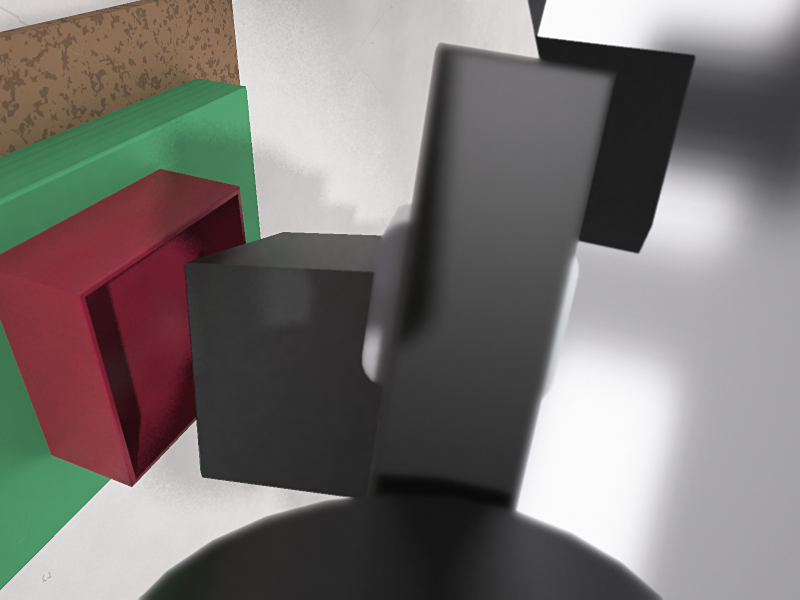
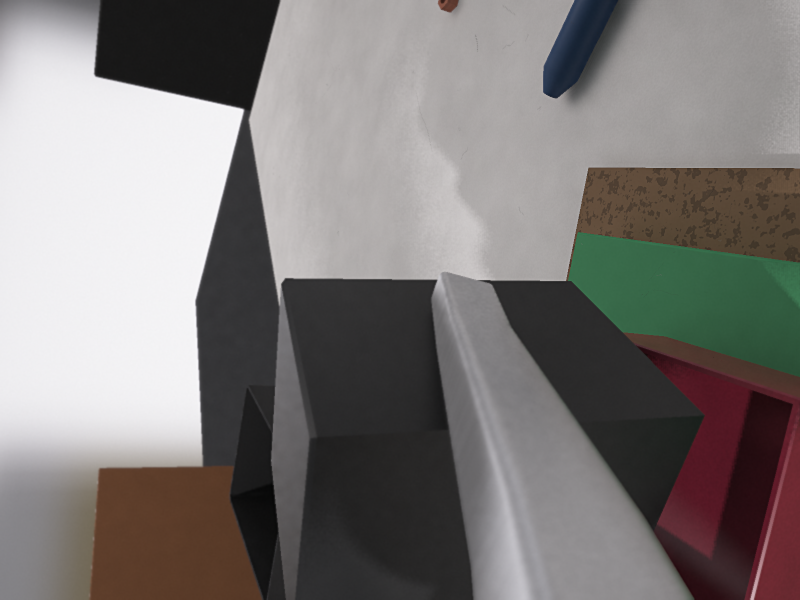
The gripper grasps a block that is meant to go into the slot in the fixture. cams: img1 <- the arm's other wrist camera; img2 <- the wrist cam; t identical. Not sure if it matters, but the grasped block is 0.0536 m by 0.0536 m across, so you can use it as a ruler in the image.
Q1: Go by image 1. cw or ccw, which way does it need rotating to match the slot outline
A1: ccw
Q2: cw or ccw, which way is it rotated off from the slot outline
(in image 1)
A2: cw
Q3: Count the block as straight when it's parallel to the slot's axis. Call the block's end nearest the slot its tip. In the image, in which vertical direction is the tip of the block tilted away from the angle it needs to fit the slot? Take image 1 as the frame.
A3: Down
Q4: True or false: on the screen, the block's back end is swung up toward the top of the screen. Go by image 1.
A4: True
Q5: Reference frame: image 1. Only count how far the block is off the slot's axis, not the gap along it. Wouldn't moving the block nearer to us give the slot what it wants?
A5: Yes
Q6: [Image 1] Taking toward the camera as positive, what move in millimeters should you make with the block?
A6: 12 mm
